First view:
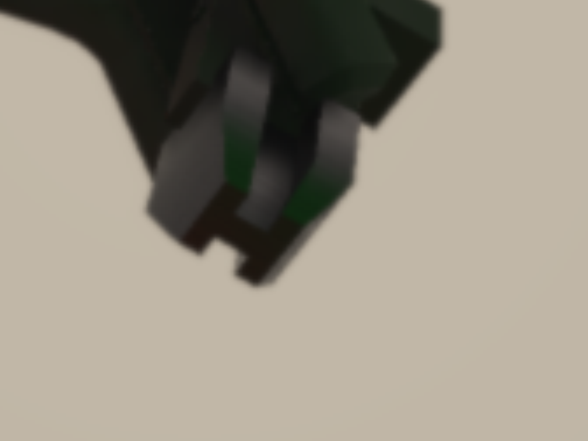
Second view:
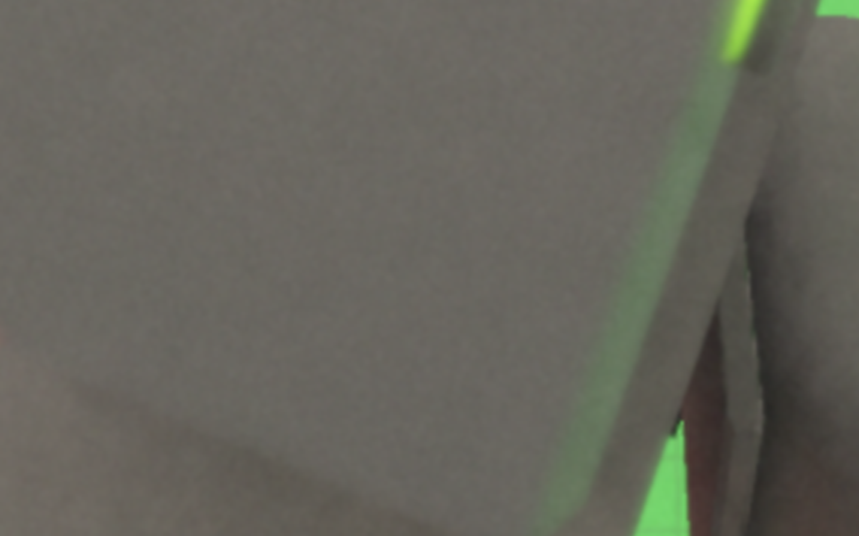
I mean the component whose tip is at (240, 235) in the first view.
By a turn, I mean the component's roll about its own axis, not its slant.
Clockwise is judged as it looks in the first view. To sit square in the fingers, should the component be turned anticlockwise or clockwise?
Clockwise
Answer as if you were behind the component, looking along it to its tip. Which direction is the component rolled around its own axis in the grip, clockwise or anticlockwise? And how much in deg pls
19.6 deg clockwise
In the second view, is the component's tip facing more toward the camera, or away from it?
Away
